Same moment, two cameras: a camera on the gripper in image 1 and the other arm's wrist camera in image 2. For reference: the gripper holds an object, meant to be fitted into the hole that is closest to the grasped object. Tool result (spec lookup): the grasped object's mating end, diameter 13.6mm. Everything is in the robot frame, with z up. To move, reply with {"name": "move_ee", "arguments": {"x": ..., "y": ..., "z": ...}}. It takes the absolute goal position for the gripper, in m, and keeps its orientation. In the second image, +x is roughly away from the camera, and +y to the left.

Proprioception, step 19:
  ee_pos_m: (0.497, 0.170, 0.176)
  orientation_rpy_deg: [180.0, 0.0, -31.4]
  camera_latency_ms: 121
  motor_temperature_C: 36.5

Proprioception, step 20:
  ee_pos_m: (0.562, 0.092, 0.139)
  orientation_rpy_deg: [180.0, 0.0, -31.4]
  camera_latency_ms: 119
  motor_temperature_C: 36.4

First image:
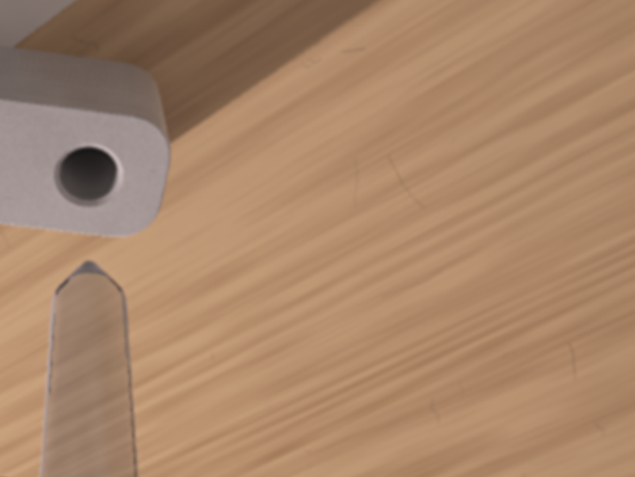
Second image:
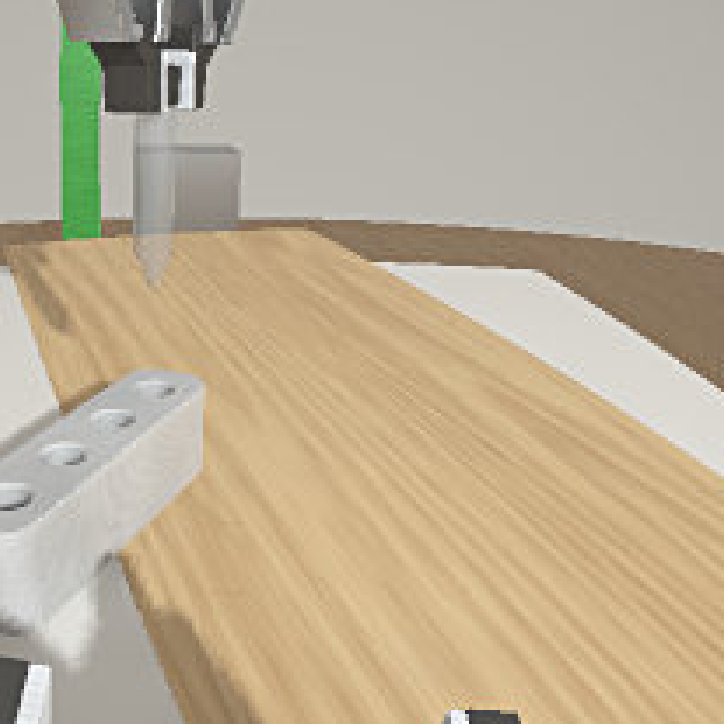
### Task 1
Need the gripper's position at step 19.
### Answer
(0.497, 0.170, 0.176)

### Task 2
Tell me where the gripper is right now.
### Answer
(0.562, 0.092, 0.139)
